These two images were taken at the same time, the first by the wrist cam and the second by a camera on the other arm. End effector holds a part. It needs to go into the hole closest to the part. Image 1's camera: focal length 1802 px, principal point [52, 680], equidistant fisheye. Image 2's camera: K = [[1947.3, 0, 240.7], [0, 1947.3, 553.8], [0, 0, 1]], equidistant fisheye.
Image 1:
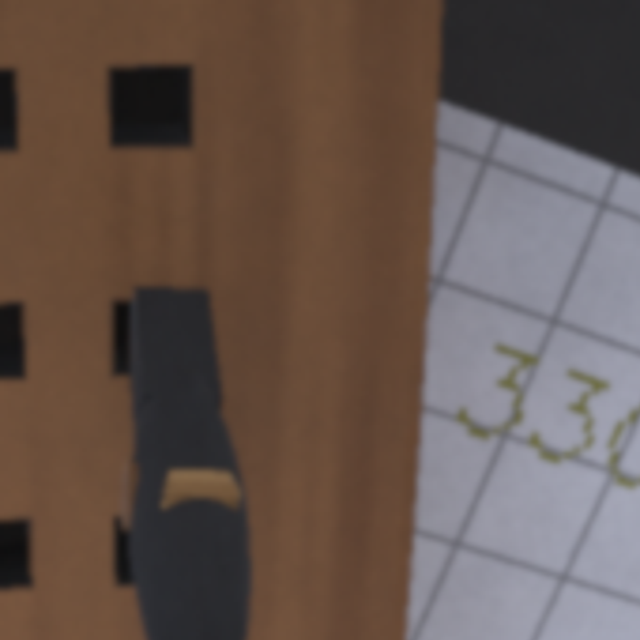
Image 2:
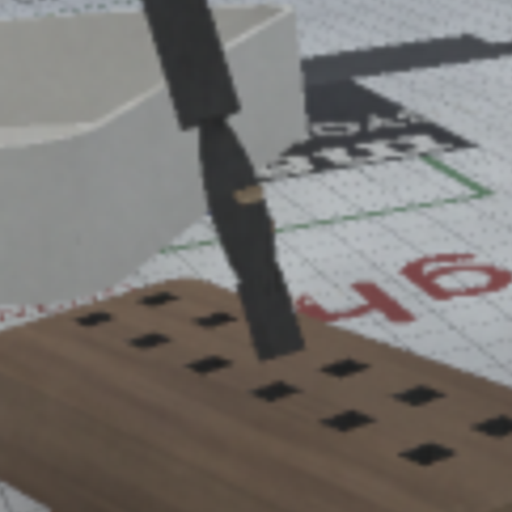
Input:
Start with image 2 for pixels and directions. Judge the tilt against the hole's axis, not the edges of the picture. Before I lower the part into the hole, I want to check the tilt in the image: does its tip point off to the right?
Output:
Yes

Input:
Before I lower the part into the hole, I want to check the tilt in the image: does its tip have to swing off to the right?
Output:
No

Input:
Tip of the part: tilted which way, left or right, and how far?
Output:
11° to the right

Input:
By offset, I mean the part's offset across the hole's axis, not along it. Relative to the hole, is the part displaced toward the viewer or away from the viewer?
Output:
Toward the viewer

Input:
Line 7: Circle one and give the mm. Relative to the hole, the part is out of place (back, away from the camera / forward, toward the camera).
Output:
Forward, toward the camera, 2.9 mm

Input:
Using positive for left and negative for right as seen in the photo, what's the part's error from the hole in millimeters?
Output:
-1.3 mm

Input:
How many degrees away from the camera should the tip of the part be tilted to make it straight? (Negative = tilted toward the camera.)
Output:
18°
